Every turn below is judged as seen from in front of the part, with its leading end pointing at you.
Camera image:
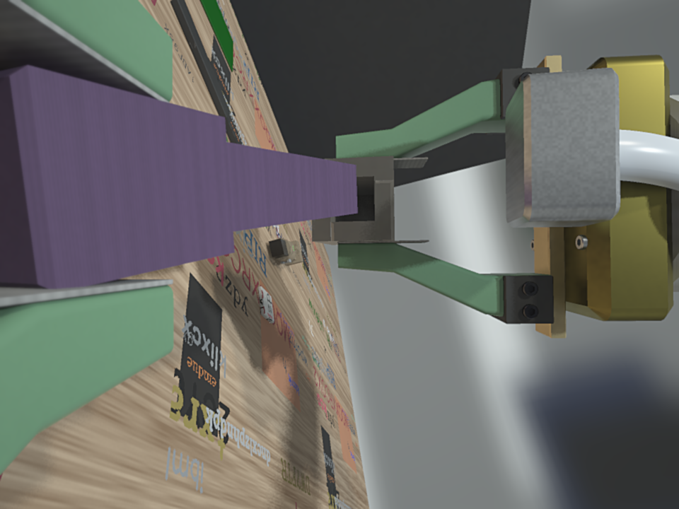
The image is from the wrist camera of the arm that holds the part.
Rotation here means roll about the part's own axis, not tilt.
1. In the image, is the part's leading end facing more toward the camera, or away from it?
away
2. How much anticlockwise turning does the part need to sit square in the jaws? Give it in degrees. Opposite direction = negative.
-1.0
